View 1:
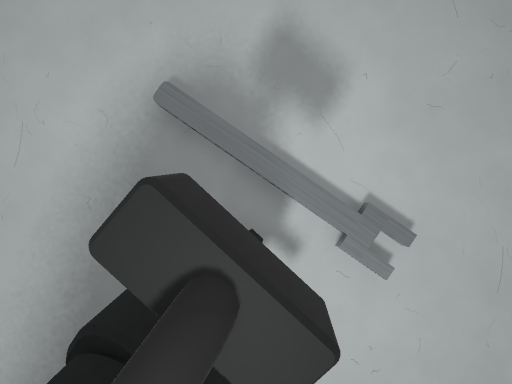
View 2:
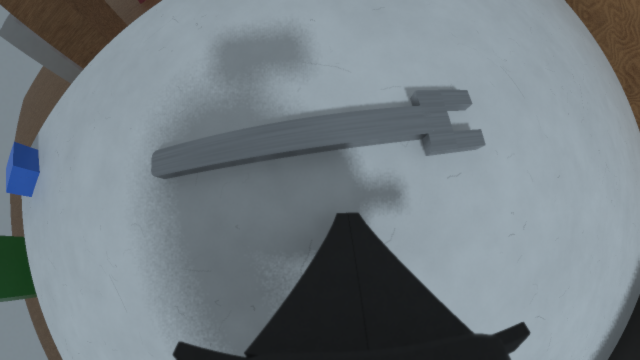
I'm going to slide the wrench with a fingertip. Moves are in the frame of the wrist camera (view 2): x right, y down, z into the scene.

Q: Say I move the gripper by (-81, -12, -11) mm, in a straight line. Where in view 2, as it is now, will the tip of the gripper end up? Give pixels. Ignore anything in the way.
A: (193, 199)

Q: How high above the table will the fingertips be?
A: 21 mm

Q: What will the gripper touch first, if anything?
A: Nothing

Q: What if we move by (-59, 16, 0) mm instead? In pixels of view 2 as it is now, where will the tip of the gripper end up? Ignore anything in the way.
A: (240, 247)

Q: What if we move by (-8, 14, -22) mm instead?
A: (333, 261)

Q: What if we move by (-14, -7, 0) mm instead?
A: (320, 209)
